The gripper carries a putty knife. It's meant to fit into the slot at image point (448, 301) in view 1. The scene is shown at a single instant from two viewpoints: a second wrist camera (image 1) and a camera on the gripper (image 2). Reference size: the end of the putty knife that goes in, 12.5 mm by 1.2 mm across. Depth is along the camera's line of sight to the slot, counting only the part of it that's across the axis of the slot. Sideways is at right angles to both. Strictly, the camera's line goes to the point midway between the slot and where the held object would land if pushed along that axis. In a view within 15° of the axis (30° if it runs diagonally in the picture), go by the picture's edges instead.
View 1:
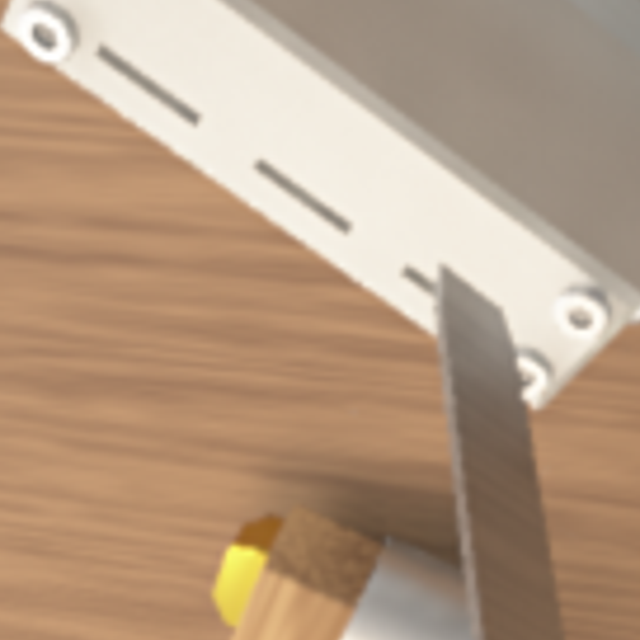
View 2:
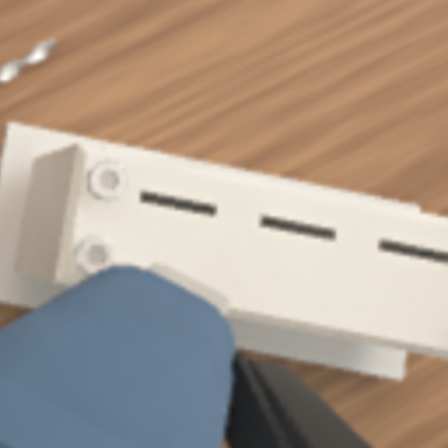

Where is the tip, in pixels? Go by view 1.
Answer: [470, 287]

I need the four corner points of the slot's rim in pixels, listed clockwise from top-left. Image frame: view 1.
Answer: [407, 263], [497, 327], [488, 337], [399, 273]

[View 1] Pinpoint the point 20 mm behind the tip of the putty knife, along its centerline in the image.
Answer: [488, 415]

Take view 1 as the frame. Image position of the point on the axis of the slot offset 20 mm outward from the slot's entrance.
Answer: [399, 402]

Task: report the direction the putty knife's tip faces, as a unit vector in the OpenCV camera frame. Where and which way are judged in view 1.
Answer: [-0.11, -0.79, 0.60]

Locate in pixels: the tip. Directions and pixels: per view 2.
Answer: [192, 280]

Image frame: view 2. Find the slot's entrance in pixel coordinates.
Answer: [178, 203]

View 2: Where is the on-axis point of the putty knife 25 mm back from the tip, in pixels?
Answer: [181, 298]

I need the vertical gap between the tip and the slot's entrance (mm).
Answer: 10.8

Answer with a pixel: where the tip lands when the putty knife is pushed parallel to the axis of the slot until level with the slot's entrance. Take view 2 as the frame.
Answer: [172, 277]

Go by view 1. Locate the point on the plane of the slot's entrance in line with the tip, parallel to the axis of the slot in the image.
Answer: [495, 234]

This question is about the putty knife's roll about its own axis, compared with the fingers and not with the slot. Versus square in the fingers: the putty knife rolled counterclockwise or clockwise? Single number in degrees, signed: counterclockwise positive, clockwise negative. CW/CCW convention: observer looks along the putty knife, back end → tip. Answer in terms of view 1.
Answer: -13

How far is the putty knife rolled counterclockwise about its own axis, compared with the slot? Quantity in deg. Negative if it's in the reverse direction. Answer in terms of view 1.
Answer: -15

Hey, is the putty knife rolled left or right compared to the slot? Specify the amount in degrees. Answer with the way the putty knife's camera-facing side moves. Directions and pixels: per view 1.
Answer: 15 degrees right

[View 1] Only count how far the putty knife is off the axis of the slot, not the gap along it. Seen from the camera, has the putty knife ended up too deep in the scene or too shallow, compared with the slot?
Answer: Too shallow

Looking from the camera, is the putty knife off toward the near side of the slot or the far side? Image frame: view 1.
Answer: Near side

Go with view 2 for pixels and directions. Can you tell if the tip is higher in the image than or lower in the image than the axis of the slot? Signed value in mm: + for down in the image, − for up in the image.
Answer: 12.1
